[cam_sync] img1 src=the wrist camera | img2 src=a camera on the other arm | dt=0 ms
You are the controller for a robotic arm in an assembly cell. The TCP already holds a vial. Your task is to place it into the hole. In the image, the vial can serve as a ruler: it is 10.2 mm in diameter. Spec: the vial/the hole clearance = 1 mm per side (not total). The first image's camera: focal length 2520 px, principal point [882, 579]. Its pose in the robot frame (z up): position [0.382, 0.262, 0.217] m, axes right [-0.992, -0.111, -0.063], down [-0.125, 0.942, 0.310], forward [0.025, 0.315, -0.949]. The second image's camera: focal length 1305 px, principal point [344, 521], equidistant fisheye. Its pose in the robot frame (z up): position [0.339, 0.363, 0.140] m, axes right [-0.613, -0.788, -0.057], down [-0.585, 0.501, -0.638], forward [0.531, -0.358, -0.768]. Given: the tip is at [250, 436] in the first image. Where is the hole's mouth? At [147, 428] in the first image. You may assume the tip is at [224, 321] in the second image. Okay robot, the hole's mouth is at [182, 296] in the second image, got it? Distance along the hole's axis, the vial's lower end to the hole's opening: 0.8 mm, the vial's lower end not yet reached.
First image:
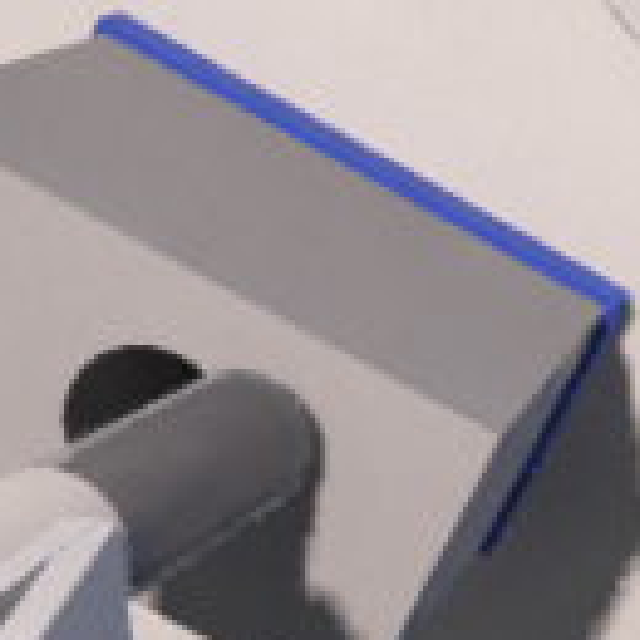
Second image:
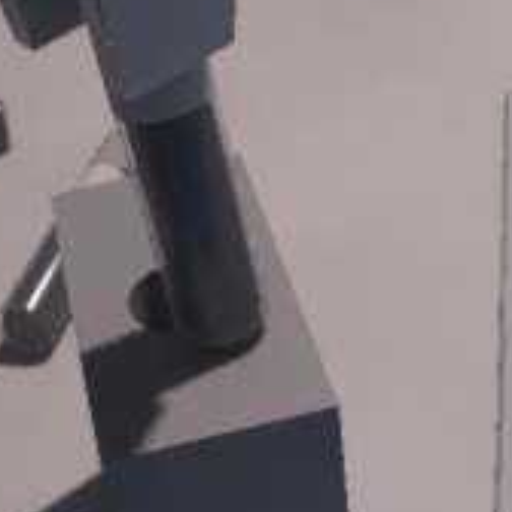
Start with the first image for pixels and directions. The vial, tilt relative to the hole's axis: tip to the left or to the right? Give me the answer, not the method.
Right

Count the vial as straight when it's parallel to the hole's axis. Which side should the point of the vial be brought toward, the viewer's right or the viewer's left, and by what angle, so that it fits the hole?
The viewer's left, 9°
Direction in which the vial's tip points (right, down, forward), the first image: [0.21, -0.31, 0.93]
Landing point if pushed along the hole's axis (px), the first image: [254, 433]

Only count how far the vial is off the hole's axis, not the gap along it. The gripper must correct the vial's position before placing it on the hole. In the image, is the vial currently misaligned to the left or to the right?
To the right

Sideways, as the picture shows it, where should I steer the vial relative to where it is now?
Further left
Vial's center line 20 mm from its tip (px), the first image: [107, 517]
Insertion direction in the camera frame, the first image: [0.06, -0.31, 0.95]
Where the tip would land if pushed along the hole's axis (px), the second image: [225, 327]
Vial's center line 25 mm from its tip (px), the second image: [168, 113]
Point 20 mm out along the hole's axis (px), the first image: [38, 509]
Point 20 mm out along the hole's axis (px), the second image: [154, 145]
